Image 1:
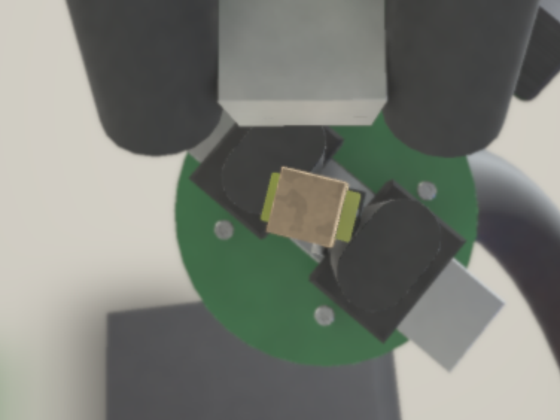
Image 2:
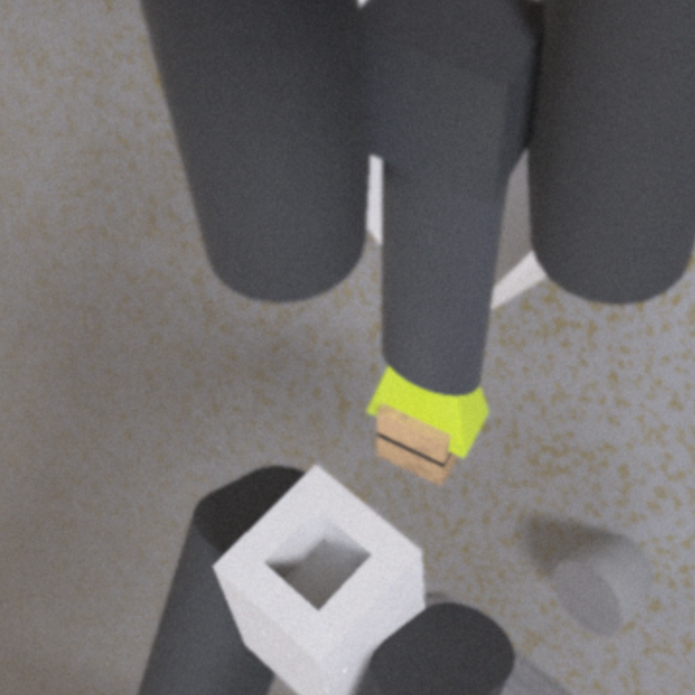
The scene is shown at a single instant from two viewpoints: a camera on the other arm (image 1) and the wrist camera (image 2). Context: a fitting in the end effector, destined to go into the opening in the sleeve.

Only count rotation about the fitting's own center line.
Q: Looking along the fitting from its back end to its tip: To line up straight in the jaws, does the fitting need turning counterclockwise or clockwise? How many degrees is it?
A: counterclockwise, 26.0°
